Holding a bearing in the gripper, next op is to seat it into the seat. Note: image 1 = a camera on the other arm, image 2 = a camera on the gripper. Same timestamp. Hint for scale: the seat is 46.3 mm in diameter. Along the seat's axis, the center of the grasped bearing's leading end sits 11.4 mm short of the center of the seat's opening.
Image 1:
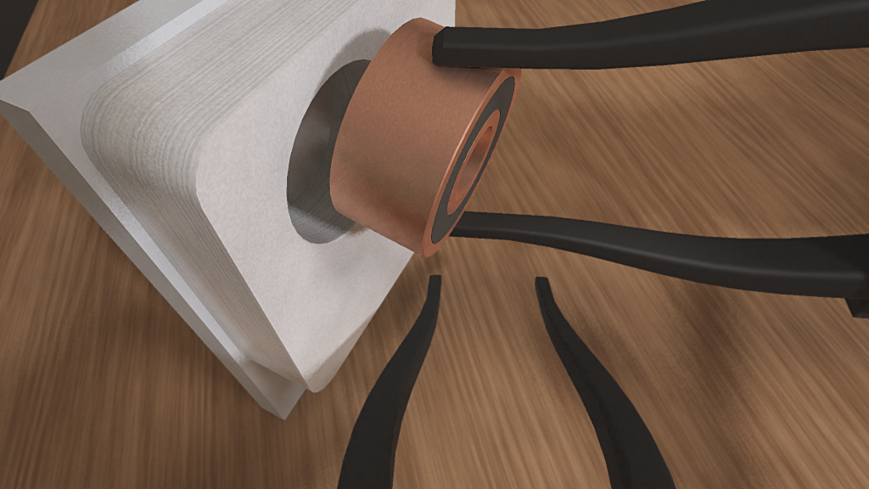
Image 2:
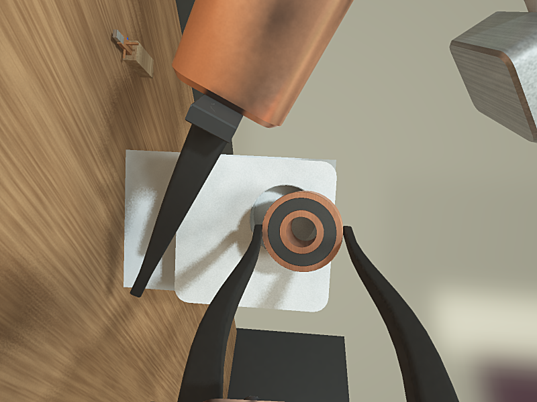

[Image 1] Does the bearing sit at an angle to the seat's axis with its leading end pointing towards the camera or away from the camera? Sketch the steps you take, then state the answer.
If it were straight, the bearing would be seen about 64° from end-on
It's seen about 70° from end-on
Its tail end leans 70 - 64 = 6° away from the camera, so its leading end points towards the camera
Answer: towards
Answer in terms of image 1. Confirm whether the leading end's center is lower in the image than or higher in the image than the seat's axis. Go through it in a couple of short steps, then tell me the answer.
Leading end at [388, 123], seat at [349, 157]
Gap along the axis ≈ 11.4 mm
Pushed straight in, it lands at [345, 109]
Its miss has a component of 44.7 px up in the image
Scale that way ≈ 4.22 px/mm
Offset = 44.7 / 4.22 = 10.6 mm
Answer: higher
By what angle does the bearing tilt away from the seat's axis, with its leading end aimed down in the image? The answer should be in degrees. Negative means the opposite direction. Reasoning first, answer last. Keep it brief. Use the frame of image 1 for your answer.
Leading end at [388, 123]
20 mm back along its center line: [468, 161]
If it were straight, that would be at [470, 149]
The difference has a component of 11.2 px down in the image
At about 4.73 px/mm, that's 11.2 / 4.73 = 2.4 mm
Its tail end leans asin(2.4 / 20) = 7° that way, so its leading end points up in the image
Answer: -7
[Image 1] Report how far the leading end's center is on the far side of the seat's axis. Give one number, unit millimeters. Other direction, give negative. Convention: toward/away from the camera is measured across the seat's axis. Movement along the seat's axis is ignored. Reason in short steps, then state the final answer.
Leading end at [388, 123], seat at [349, 157]
Gap along the axis ≈ 11.4 mm
Pushed straight in, it lands at [345, 109]
Its miss has a component of 17.4 px towards the camera
Scale that way ≈ 2.14 px/mm
Offset = 17.4 / 2.14 = 8.1 mm
Answer: -8.1
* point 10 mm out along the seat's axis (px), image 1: [384, 170]
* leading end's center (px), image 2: [305, 227]
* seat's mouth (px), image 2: [284, 219]
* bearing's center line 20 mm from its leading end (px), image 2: [301, 231]
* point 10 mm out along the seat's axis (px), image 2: [284, 222]
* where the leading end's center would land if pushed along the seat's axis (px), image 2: [304, 224]
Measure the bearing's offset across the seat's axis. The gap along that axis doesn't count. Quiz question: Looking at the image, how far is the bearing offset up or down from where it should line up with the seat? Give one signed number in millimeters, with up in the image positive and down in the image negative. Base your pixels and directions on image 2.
-2.9 mm
